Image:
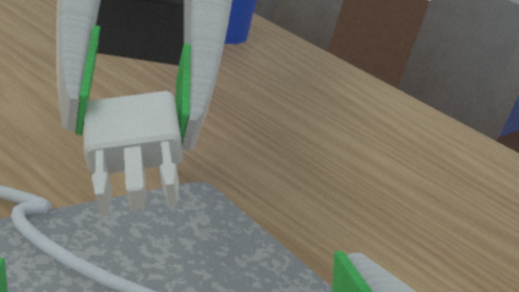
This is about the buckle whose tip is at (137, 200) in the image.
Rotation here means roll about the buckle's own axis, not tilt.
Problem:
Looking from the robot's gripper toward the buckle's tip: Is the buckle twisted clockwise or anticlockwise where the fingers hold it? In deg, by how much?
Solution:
17° clockwise

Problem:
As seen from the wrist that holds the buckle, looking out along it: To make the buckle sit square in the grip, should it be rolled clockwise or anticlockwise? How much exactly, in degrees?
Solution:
17° anticlockwise

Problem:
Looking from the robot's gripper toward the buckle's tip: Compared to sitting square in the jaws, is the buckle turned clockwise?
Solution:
yes

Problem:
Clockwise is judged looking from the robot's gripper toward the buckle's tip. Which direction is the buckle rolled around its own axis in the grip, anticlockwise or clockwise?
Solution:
clockwise
